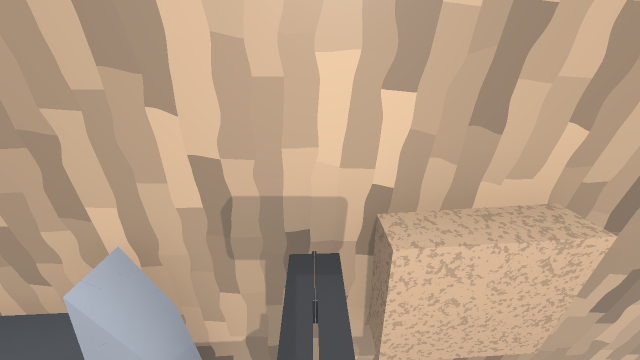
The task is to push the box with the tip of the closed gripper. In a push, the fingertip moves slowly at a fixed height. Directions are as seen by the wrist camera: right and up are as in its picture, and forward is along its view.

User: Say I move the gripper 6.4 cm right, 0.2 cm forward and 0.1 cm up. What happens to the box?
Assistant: It slides, and turns clockwise by about 25° (seen from above).

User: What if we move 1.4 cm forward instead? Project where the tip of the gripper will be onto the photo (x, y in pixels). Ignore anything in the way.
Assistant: (315, 250)

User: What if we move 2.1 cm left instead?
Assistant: (266, 261)

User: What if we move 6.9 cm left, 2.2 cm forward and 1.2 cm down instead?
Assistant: (186, 269)

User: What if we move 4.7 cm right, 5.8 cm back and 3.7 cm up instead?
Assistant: (561, 176)

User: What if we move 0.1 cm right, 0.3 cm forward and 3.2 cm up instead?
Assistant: (316, 189)

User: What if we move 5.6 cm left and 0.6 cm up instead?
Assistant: (187, 248)
